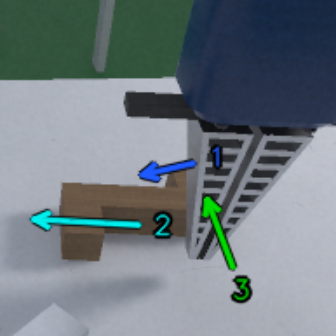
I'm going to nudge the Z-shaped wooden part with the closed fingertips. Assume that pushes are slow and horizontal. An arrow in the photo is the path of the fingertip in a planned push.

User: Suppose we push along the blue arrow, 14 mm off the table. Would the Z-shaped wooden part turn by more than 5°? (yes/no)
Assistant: no
